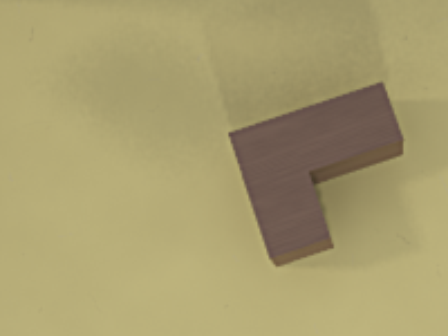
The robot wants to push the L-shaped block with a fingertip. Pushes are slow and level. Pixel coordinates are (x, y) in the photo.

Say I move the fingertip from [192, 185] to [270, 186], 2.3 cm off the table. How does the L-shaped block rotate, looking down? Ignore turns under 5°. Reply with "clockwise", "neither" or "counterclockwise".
counterclockwise
